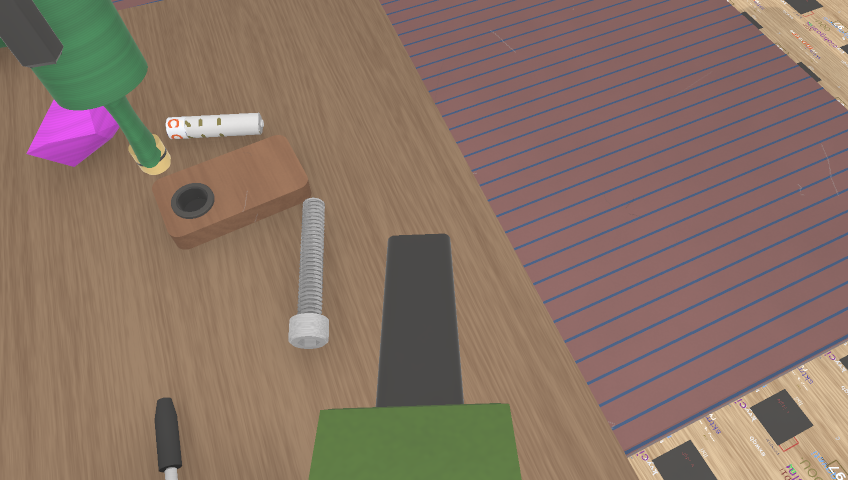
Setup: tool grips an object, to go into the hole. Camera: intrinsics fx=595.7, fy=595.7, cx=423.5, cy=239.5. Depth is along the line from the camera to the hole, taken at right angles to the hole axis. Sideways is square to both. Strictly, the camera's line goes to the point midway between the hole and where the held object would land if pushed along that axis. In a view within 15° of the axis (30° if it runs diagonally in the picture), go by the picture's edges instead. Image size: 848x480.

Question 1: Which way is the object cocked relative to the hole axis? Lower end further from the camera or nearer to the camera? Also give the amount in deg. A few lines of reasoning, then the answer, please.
If it were straight, the object would be seen about 43° from end-on
It's seen about 55° from end-on
Its tail end leans 55 - 43 = 12° further from the camera, so its lower end points nearer to the camera
=> nearer, 12°
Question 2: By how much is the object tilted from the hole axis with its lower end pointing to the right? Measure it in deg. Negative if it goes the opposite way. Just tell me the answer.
3
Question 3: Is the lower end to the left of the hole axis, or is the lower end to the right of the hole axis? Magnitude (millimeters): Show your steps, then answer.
Lower end at (158,166), hole at (191,199)
Gap along the axis ≈ 27.0 mm
Pushed straight in, it lands at (181,204)
Its miss has a component of 12.2 px to the left
Scale that way ≈ 2.41 px/mm
Offset = 12.2 / 2.41 = 5.1 mm
=> left, 5.1 mm
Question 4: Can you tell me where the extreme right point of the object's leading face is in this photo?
(170,160)
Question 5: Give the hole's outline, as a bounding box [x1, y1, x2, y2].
[177, 187, 206, 211]
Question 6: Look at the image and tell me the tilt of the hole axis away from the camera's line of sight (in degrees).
40°
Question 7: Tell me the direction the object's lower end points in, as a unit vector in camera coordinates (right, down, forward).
[0.14, 0.63, 0.77]
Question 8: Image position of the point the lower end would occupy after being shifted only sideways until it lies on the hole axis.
(170,160)
